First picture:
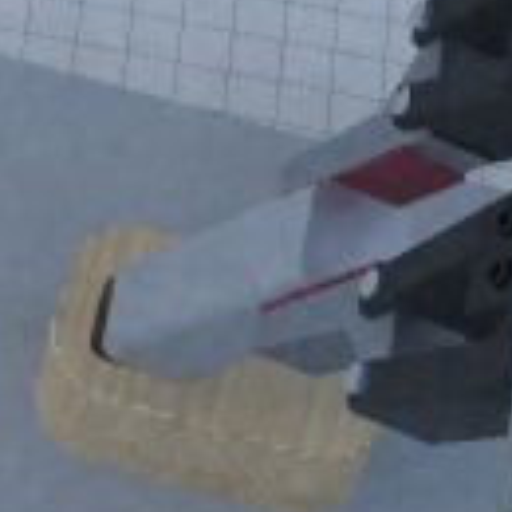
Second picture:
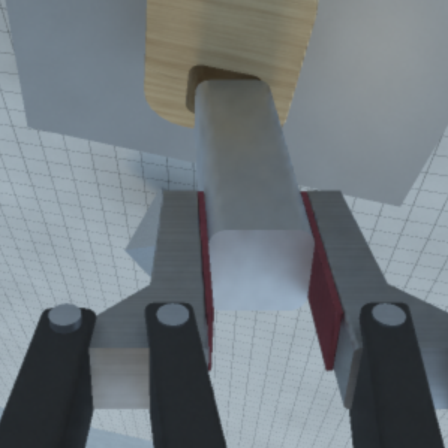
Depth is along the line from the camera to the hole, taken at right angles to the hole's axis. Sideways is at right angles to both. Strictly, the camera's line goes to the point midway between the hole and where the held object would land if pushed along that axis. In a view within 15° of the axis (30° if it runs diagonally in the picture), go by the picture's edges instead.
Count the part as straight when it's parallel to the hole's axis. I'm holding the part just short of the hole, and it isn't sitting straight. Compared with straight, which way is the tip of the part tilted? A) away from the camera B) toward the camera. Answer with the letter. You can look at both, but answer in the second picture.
A
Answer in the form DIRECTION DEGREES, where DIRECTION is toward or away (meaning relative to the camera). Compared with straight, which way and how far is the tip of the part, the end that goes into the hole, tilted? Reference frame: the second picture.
away 25
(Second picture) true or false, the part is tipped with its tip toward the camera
false
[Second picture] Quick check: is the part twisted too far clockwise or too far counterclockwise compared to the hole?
counterclockwise
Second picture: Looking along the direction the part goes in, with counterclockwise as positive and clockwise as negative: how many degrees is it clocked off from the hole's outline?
5°
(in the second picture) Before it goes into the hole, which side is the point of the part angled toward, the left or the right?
It's angled toward the left.
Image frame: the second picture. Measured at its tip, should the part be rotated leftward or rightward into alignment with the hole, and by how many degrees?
Rightward, 10°
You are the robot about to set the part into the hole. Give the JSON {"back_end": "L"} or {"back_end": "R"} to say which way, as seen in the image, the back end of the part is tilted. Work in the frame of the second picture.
{"back_end": "R"}
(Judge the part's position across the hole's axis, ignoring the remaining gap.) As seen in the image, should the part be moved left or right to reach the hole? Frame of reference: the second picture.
Left
